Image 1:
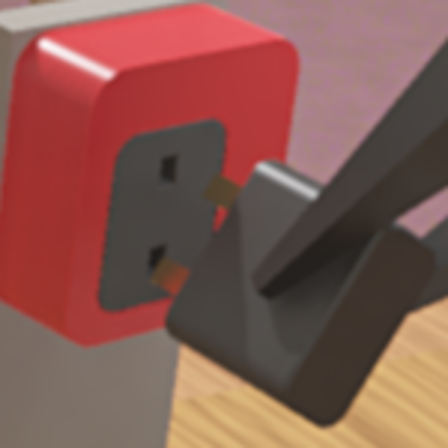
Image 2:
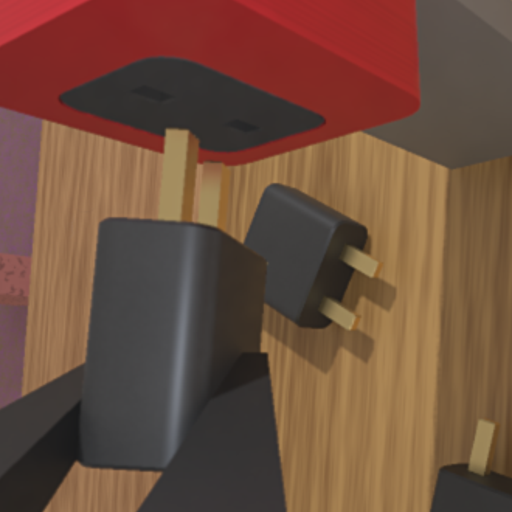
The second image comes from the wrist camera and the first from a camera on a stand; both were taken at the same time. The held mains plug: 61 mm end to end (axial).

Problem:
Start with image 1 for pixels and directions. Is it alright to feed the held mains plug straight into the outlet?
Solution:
Not yet. Swing the held mains plug's tail end 6.6 deg away from the camera, pivoting on its tip. Turn it 33.2 deg counterclockwise, as seen from its tail end. Then guide it straight in.
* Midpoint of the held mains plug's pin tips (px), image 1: [186, 228]
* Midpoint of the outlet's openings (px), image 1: [163, 216]
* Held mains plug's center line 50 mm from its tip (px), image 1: [329, 309]
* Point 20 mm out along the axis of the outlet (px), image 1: [224, 247]
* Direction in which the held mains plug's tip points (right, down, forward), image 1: [-0.52, -0.34, 0.78]
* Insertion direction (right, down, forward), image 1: [-0.62, -0.35, 0.71]
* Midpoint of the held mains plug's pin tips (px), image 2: [201, 149]
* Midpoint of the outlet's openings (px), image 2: [200, 112]
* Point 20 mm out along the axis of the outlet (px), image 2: [201, 209]
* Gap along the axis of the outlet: 8 mm
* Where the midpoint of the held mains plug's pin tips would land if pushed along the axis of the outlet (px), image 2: [200, 112]
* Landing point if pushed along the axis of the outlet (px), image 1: [163, 216]
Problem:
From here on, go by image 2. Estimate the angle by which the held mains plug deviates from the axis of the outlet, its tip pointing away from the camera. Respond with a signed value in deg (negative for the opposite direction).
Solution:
-4.1
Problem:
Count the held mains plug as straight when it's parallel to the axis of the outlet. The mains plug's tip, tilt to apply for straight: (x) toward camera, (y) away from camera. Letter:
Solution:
y
